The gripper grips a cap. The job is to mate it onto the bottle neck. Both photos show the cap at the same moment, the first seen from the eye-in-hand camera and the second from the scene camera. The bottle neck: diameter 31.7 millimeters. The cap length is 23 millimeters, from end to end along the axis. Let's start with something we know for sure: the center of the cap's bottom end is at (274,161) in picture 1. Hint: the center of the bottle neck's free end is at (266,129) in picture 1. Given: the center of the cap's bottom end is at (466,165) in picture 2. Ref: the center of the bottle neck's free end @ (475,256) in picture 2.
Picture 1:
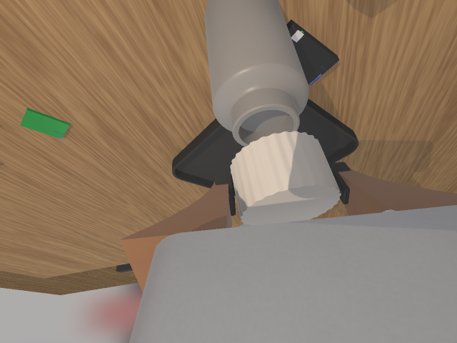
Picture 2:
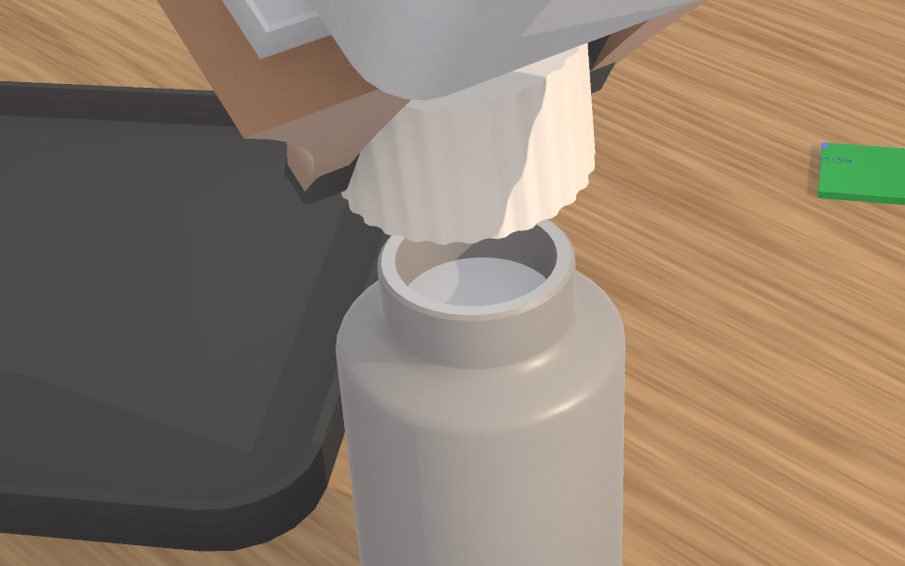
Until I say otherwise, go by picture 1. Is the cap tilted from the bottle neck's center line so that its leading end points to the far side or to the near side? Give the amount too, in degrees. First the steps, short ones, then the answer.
Leading end at (274,161)
20 mm back along its center line: (287,202)
If it were straight, that would be at (284,203)
The difference has a component of 0.4 px to the far side
At about 0.99 px/mm, that's 0.4 / 0.99 = 0.4 mm
Its rear end leans asin(0.4 / 20) = 1° that way, so its leading end points to the near side
So: Near side, 1°

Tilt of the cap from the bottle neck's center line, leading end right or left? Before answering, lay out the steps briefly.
Leading end at (274,161)
20 mm back along its center line: (287,202)
If it were straight, that would be at (284,203)
The difference has a component of 3.5 px right
At about 2.57 px/mm, that's 3.5 / 2.57 = 1.4 mm
Its rear end leans asin(1.4 / 20) = 4° that way, so its leading end points left
So: Left

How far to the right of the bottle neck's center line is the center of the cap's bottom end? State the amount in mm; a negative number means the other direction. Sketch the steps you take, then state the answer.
Leading end at (274,161), bottle neck at (266,129)
Gap along the axis ≈ 17.7 mm
Pushed straight on, it lands at (267,129)
Its miss has a component of 1.8 px right
Scale that way ≈ 2.17 px/mm
Offset = 1.8 / 2.17 = 0.8 mm
So: 0.8
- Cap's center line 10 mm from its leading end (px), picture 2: (459,110)
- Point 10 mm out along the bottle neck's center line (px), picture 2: (473,204)
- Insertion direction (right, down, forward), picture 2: [0.05, 0.80, 0.60]
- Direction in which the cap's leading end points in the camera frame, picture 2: [0.11, 0.77, 0.63]
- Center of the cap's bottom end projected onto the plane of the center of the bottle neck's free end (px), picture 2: (471,258)

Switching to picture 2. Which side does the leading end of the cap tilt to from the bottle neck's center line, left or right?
Right

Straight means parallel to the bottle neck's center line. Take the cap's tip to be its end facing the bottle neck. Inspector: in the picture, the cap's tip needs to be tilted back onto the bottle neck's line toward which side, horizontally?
Left
